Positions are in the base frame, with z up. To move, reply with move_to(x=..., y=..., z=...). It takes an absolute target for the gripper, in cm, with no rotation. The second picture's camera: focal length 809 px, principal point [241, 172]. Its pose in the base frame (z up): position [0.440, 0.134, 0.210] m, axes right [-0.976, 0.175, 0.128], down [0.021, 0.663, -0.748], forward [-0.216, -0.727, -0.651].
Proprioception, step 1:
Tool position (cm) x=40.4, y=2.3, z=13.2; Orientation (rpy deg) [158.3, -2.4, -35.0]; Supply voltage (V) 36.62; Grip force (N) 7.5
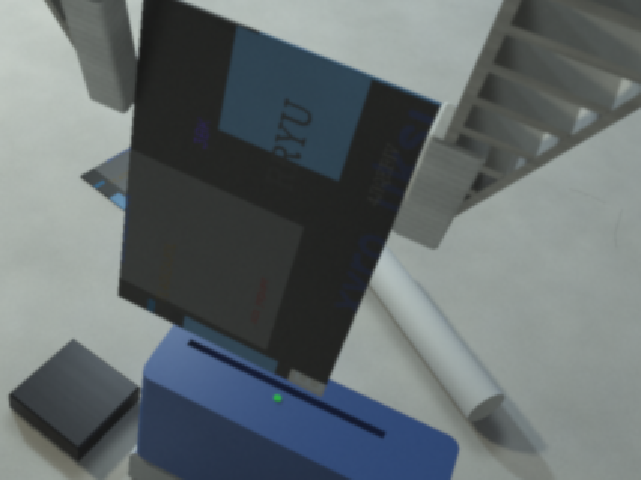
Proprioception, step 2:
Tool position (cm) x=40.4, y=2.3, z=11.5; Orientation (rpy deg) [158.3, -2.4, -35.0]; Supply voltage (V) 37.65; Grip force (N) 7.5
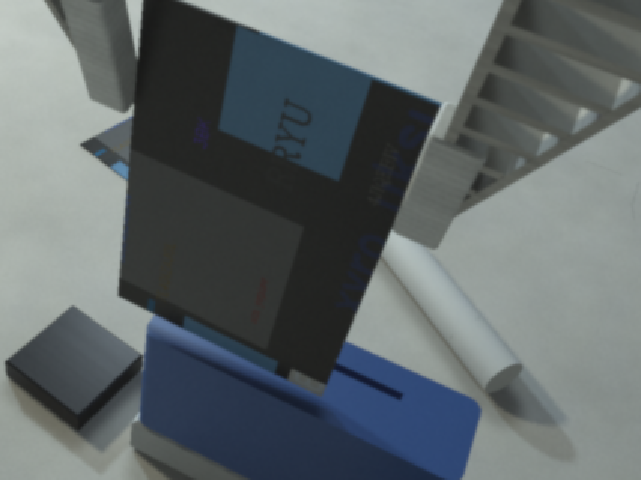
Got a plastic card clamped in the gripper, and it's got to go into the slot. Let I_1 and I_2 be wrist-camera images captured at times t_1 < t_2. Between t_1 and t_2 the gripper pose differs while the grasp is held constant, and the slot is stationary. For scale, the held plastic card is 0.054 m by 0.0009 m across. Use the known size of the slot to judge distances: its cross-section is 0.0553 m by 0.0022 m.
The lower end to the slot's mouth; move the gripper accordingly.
move_to(x=38.5, y=2.4, z=11.2)
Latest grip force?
7.5 N
